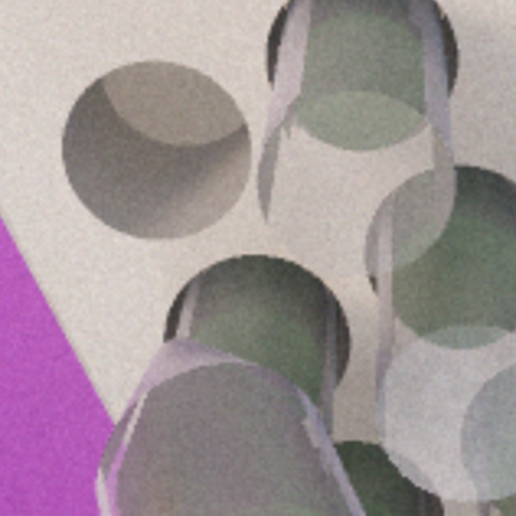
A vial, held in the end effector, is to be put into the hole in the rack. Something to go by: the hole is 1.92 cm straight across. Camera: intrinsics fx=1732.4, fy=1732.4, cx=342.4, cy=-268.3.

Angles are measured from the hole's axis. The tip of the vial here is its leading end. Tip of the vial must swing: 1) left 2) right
2
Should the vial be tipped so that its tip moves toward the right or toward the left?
Its tip should move toward the right.
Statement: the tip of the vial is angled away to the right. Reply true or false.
false
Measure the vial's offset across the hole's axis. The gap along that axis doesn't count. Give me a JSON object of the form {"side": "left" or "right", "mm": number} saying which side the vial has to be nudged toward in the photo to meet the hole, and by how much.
{"side": "left", "mm": 7}
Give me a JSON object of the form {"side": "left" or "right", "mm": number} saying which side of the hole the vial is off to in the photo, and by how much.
{"side": "right", "mm": 7}
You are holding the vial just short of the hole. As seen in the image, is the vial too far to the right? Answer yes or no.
Yes
